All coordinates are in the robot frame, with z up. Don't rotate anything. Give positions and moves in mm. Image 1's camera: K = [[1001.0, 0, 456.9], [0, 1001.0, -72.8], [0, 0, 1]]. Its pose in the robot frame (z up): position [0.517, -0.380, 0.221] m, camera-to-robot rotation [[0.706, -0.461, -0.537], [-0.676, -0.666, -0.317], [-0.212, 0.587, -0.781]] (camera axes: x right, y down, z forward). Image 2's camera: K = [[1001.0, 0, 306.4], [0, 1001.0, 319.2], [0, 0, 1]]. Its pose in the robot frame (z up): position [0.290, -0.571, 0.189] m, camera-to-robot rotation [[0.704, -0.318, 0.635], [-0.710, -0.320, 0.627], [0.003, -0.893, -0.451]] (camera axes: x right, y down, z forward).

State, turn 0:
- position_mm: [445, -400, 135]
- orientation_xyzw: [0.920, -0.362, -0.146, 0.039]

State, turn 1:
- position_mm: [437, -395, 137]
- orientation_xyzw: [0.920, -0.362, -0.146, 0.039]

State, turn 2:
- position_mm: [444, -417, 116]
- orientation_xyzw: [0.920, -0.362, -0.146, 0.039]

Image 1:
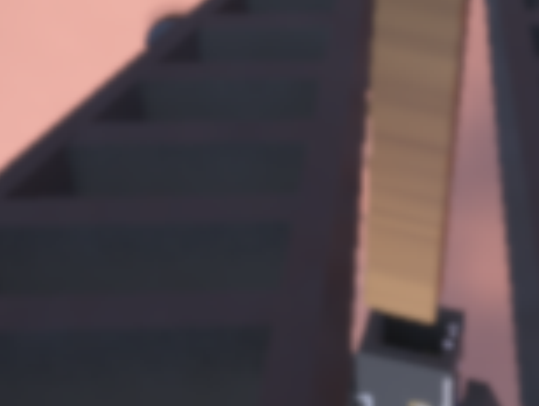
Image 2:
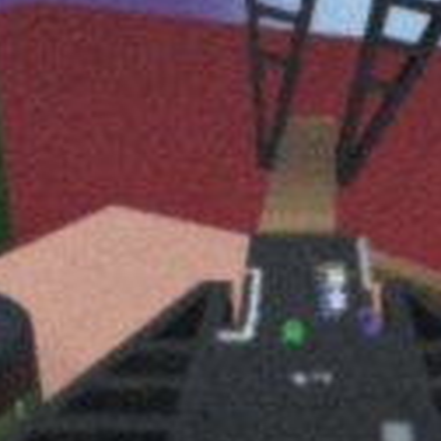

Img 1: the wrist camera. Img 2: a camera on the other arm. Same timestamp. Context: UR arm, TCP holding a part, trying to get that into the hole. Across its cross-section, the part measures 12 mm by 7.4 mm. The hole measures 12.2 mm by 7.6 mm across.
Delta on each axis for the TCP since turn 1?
[7, -22, -21]

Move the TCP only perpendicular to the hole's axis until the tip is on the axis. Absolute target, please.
[445, -418, 117]
